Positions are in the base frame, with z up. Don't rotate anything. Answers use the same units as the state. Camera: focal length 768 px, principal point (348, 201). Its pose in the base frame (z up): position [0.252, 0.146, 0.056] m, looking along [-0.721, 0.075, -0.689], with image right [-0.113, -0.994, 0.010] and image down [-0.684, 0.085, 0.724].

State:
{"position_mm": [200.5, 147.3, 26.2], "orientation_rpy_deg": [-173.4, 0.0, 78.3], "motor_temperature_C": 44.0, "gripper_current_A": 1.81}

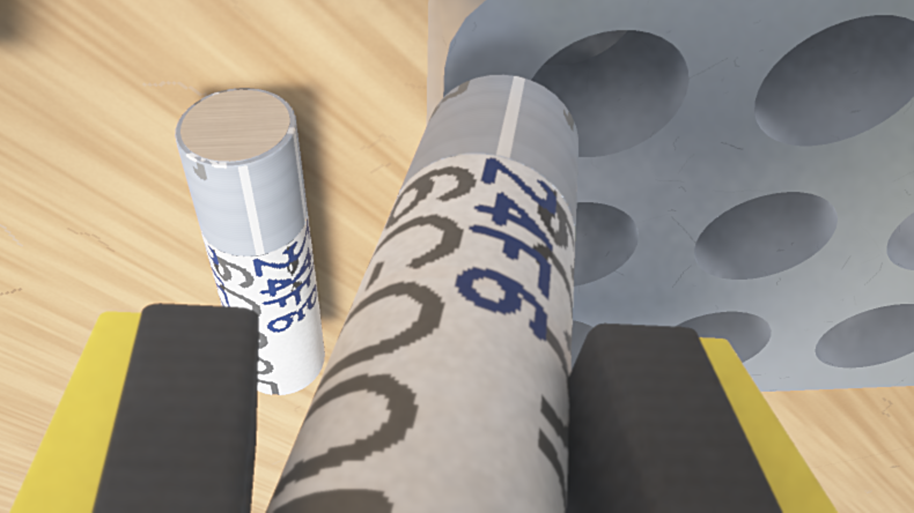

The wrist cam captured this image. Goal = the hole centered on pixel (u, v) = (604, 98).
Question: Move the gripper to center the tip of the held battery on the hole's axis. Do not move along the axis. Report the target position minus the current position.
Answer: [0.9, -13.6, 0.0]
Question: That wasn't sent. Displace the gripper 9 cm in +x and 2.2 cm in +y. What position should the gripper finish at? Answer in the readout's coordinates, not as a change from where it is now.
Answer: [290.5, 169.3, 26.2]
